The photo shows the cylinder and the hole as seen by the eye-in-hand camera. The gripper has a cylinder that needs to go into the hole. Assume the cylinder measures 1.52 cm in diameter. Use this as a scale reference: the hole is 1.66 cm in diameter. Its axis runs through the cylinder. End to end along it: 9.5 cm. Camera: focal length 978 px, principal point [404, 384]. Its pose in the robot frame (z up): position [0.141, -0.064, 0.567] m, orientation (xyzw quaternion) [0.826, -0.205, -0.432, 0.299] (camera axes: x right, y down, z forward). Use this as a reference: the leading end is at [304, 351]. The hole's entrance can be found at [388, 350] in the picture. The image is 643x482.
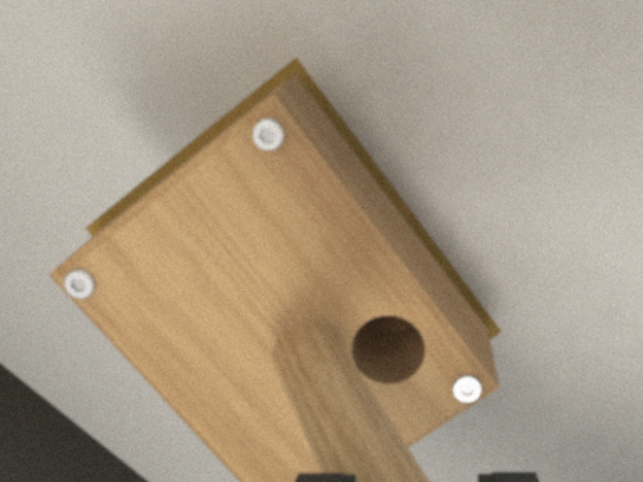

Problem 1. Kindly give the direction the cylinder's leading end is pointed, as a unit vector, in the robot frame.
[-0.86, 0.18, -0.48]
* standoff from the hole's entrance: 3.0 mm
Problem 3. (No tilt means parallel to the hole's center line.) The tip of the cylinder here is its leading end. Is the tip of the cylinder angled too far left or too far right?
Too far left
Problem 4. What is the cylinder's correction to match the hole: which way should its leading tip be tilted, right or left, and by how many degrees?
Right, 17.0 degrees
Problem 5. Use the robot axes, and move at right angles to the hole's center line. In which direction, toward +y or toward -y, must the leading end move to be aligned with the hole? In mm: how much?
-y, 11.7 mm
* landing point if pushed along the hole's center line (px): [305, 346]
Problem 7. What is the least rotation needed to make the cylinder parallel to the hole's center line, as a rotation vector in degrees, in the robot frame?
[-7, -14, 8]
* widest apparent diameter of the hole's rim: 74 px
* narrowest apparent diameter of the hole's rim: 68 px
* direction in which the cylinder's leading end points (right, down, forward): [-0.29, -0.39, 0.88]
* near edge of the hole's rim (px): [394, 315]
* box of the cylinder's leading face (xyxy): [279, 327, 329, 374]
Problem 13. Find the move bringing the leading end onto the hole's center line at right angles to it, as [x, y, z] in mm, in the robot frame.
[9.9, -11.7, -10.5]
